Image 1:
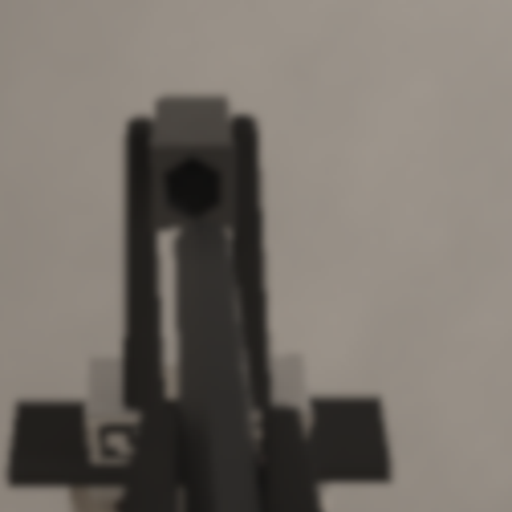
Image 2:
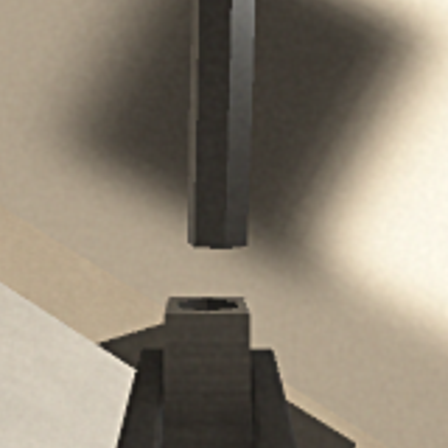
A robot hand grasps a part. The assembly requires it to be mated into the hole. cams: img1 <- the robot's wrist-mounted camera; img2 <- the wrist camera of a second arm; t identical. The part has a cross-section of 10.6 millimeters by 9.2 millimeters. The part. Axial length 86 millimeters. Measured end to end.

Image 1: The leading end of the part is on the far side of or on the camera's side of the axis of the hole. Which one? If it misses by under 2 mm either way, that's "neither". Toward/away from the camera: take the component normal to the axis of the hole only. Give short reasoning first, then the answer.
Image 1: tip at (202, 244), hole at (192, 188)
Image 2: tip at (216, 244), hole at (207, 304)
Let g be the gap along the axis, d the offset away from image 1's camera, and s the offset to the right in image 1
s ≈ 1.7 mm
In image 1 it looks 9.7 mm out along the axis: 0.32 g + 0.95 d - 0.01 s = 9.7
In image 2 it looks 10.2 mm out along the axis: 0.98 g - 0.19 d = 10.2
Solving: g = 11.6 mm, d = 6.3 mm
So: Far side

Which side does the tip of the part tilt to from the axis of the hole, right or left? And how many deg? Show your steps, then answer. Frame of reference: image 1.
Tip at (202, 244)
50 mm back along its center line: (214, 393)
If it were straight, that would be at (205, 378)
The difference has a component of 9.1 px right
At about 7.32 px/mm, that's 9.1 / 7.32 = 1.2 mm
Its tail end leans asin(1.2 / 50) = 1° that way, so its tip points left
So: Left, 1°

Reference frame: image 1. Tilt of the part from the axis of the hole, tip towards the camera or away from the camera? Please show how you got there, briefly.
If it were straight, the part would be seen about 21° from end-on
It's seen about 24° from end-on
Its tail end leans 24 - 21 = 3° away from the camera, so its tip points towards the camera
So: Towards

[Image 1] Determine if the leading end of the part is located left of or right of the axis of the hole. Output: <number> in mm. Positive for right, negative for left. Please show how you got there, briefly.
Tip at (202, 244), hole at (192, 188)
Gap along the axis ≈ 11.6 mm
Pushed straight in, it lands at (202, 221)
Its miss has a component of 9.2 px right
Scale that way ≈ 5.51 px/mm
Offset = 9.2 / 5.51 = 1.7 mm
So: +1.7

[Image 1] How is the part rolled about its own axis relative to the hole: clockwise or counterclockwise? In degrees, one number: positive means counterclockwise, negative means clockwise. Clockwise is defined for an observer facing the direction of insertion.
+14
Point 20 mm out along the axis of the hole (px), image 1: (192, 227)
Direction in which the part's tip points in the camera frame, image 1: [-0.01, -0.42, 0.91]
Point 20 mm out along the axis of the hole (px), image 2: (207, 192)
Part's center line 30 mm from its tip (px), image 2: (221, 63)
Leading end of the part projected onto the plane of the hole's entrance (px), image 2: (216, 311)

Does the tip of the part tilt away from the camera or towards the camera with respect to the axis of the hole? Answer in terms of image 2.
Away

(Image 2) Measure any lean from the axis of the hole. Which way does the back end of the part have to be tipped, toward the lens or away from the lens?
Away from the lens
